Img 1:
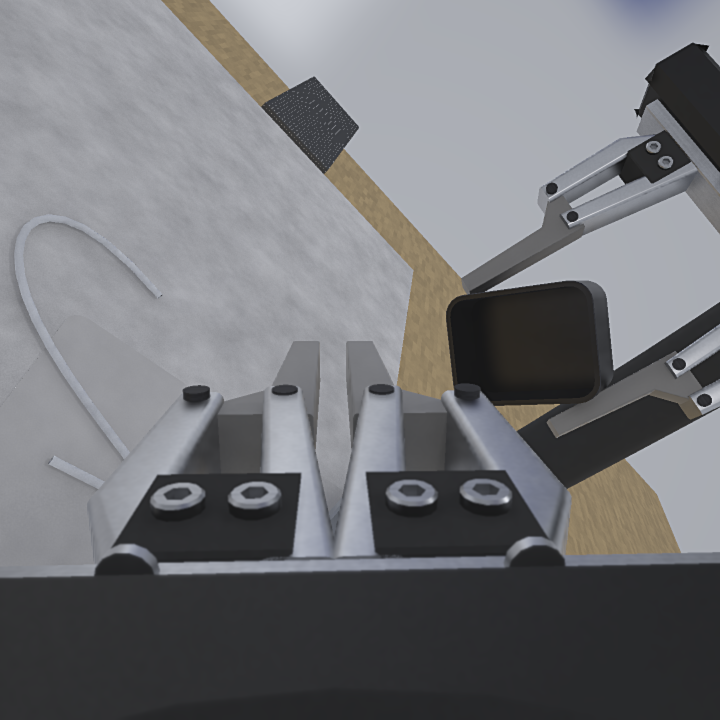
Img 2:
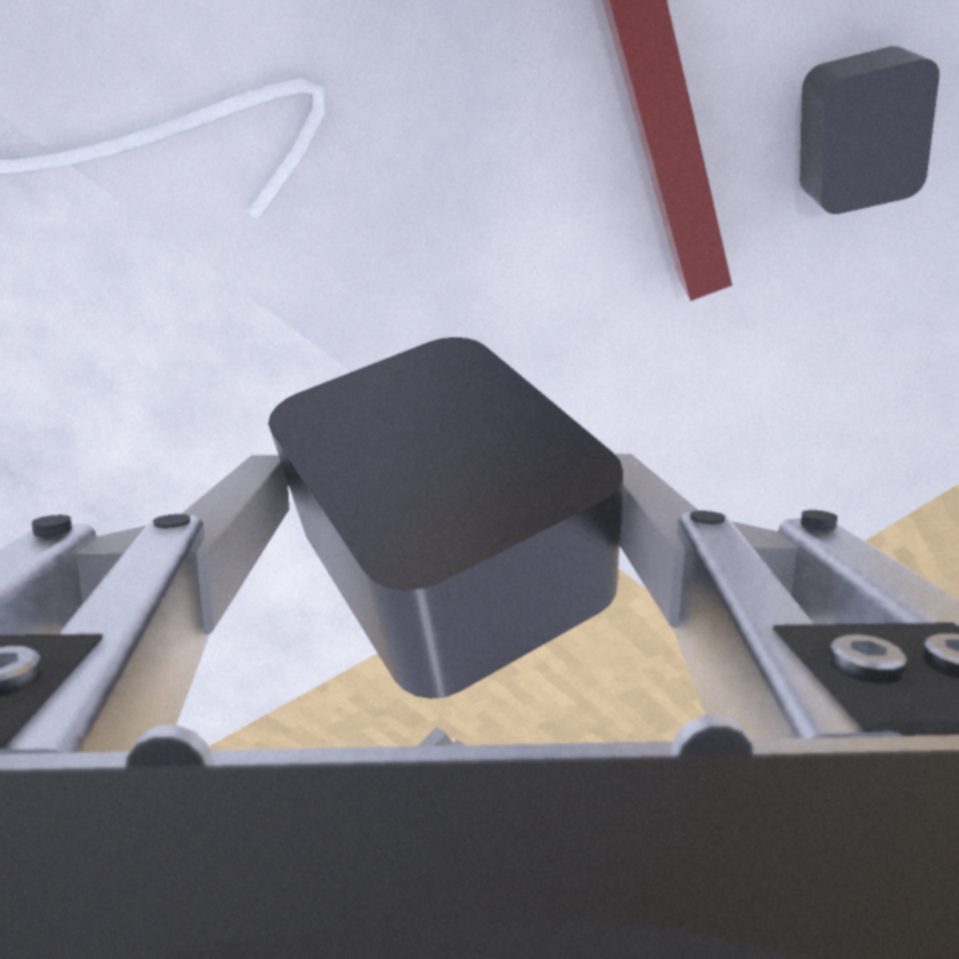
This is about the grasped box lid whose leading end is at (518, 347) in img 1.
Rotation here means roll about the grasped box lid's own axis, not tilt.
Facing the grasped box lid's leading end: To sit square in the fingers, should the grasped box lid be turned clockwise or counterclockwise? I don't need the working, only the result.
counterclockwise
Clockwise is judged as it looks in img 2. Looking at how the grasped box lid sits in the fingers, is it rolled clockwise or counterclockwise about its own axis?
counterclockwise
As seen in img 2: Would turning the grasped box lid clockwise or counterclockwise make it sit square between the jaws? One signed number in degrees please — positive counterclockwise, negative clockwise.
-29
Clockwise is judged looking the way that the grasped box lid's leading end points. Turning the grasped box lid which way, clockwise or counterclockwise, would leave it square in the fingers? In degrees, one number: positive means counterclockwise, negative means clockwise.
-29
